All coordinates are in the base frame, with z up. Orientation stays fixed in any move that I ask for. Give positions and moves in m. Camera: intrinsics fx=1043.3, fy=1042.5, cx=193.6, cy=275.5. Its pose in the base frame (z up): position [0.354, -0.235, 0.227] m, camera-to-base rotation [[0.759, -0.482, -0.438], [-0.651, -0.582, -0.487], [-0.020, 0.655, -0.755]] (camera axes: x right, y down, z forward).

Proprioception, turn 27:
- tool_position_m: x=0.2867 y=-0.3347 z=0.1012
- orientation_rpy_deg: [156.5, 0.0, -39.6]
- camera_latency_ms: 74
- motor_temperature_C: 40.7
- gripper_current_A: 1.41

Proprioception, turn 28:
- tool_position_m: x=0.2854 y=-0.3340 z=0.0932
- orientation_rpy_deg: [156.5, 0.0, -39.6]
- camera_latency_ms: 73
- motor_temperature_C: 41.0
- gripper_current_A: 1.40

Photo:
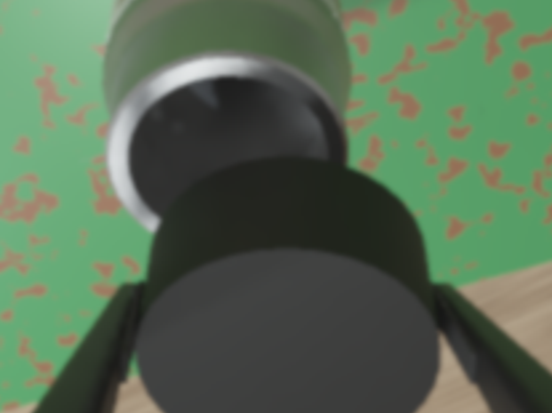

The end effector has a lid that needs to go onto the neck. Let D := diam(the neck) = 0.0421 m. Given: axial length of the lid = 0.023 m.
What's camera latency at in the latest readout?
73 ms
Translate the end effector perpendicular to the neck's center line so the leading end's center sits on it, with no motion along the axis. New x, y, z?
x=0.2870 y=-0.3159 z=0.0932
